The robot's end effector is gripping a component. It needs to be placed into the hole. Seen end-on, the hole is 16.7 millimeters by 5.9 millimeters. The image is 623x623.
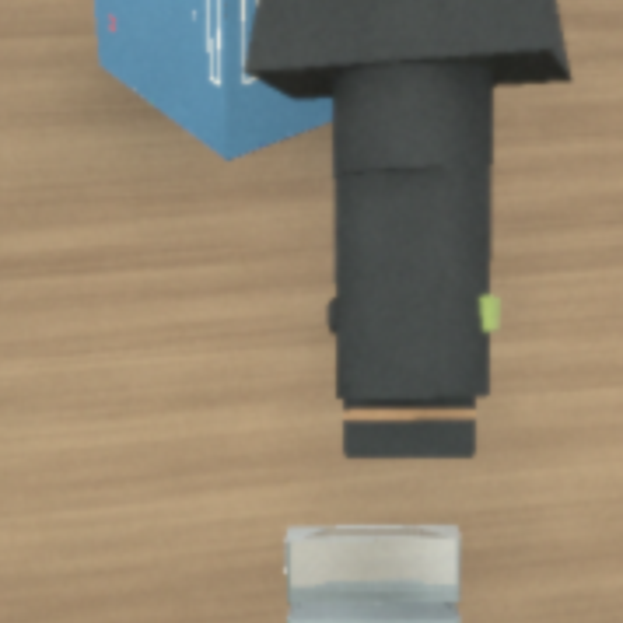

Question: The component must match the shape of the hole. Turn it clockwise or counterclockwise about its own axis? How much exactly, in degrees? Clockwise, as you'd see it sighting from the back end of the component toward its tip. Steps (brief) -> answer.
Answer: Across its tip, its midline runs from x=354, y=457 to x=473, y=457
Matched to the hole, that would run from x=352, y=458 to x=473, y=456
So it's rolled about 14° clockwise
So: Counterclockwise, 14°
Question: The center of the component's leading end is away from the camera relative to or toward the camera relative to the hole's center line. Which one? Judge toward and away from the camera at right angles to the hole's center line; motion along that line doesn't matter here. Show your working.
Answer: Tip at x=413, y=457, hole at x=373, y=532
Gap along the axis ≈ 10.0 mm
Pushed straight in, it lands at x=412, y=551
Its miss has a component of 19.0 px toward the camera
Scale that way ≈ 1.72 px/mm
Offset = 19.0 / 1.72 = 11.0 mm
So: Toward
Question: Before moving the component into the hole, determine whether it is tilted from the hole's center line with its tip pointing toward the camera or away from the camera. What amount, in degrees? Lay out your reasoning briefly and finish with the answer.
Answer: If it were straight, the component would be seen about 82° from end-on
It's seen about 86° from end-on
Its back end leans 86 - 82 = 4° away from the camera, so its tip points toward the camera
So: Toward, 4°
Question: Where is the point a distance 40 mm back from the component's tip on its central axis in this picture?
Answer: x=412, y=45
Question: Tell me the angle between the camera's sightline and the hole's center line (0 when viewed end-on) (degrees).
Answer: 79°
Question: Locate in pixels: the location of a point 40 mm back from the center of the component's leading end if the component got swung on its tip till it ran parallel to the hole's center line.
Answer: x=414, y=40
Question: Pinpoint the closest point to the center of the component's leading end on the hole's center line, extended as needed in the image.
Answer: x=372, y=444
